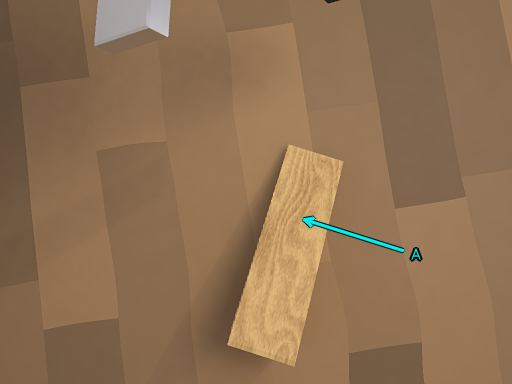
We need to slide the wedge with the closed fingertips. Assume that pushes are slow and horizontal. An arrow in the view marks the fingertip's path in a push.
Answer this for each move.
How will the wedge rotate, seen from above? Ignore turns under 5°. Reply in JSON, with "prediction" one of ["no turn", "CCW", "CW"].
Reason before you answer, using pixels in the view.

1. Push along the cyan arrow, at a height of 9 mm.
Center of mass: (281, 271)
Path: (402, 250) to (304, 219)
Looking along the push, its line passes 25 mm right of the center of mass.
Pushing on the right turns it counterclockwise.
Answer: {"prediction": "CCW"}
